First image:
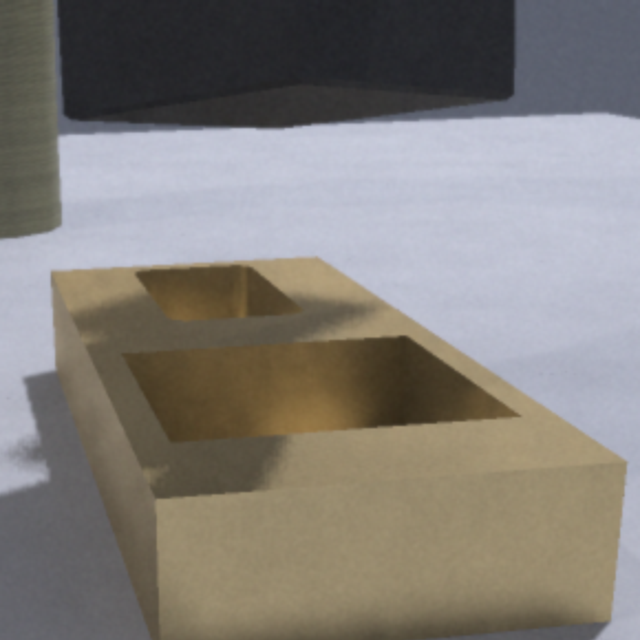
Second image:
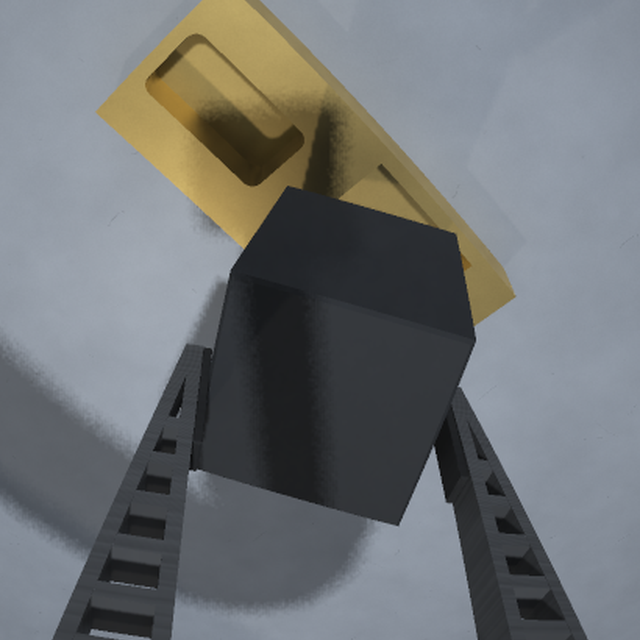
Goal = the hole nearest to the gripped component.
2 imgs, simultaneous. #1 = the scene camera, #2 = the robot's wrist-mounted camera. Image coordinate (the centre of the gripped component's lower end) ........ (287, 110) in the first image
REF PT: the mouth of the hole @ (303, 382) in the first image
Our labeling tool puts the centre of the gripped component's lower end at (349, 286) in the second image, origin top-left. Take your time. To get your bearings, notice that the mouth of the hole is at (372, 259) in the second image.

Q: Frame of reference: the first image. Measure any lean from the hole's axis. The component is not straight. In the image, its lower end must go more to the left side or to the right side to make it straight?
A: left

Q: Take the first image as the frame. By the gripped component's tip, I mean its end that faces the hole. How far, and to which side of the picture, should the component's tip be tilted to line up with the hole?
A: 2° to the left
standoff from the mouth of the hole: 44.6 mm
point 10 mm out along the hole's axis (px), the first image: (304, 326)
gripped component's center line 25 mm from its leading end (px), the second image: (343, 316)
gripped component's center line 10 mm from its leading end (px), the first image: (286, 50)

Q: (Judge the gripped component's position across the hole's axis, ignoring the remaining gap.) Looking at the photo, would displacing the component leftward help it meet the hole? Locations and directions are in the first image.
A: No
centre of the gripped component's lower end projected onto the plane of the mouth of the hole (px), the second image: (346, 228)
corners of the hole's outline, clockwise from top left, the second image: (270, 254), (381, 163), (472, 265), (364, 343)

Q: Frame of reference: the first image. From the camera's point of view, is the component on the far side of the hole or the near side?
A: The far side

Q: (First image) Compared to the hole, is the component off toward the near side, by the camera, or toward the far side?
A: Toward the far side, 16.7 mm.
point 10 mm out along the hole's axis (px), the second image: (374, 271)
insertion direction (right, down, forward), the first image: [0.02, 0.93, 0.37]
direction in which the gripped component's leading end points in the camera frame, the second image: [0.17, -0.43, 0.88]
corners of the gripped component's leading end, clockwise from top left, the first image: (71, 120), (302, 84), (506, 100), (277, 129)
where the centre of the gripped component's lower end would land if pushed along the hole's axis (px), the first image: (286, 358)

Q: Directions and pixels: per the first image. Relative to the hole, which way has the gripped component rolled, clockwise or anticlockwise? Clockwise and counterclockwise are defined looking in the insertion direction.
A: anticlockwise

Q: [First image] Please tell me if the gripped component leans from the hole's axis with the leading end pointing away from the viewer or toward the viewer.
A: toward

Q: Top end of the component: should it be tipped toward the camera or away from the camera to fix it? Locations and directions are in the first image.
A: toward
